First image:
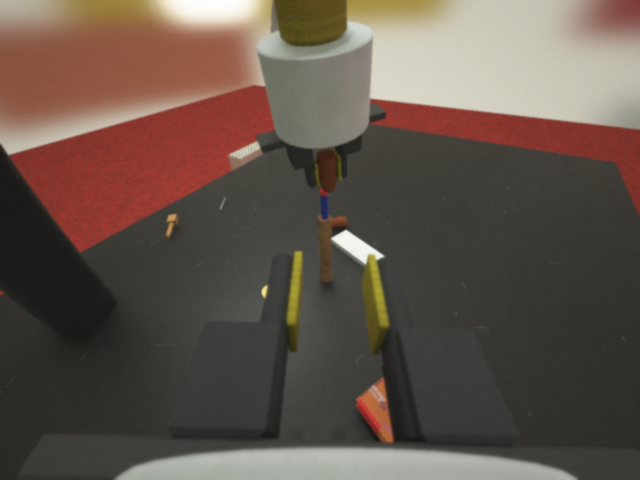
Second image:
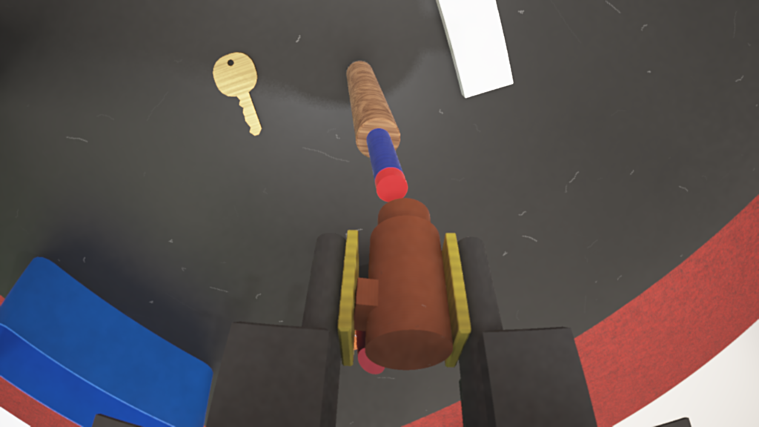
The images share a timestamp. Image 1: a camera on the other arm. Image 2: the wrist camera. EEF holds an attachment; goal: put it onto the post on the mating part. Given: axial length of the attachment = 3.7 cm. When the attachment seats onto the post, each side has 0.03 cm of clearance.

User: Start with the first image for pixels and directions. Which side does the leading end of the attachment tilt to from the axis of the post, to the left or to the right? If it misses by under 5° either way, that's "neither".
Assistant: neither
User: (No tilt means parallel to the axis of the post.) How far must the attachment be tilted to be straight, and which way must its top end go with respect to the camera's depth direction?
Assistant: 10.2 degrees, top end away from the camera
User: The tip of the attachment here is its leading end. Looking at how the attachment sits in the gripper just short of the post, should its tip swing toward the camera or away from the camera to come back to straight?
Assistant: Its tip should swing 10.2° toward the camera.
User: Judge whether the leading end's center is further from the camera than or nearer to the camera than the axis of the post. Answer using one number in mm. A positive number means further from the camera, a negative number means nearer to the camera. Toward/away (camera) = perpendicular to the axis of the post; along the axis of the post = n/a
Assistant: -4.4
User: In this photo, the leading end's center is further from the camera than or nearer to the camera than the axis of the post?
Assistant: Nearer
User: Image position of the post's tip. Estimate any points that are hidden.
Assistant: (324, 190)
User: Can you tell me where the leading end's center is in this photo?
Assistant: (328, 188)
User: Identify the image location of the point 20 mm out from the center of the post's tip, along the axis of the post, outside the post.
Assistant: (323, 171)
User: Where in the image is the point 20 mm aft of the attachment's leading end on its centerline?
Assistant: (327, 171)
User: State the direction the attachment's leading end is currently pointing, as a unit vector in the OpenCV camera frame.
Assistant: [0.09, 0.63, 0.77]
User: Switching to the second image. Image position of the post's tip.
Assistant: (392, 188)
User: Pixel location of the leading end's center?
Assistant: (403, 217)
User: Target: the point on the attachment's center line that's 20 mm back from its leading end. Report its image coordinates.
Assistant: (406, 279)
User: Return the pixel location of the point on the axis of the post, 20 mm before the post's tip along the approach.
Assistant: (405, 236)
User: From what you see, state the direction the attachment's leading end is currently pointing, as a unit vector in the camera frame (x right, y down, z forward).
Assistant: [0.02, -0.67, 0.75]
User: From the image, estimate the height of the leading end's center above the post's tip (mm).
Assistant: 4.6
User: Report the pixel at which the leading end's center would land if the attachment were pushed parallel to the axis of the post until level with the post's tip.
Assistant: (400, 207)
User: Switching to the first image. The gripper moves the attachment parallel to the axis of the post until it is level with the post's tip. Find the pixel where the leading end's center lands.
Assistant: (328, 192)
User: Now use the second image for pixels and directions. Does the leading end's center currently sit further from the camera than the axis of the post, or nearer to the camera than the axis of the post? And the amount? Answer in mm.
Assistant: 6.2 mm further
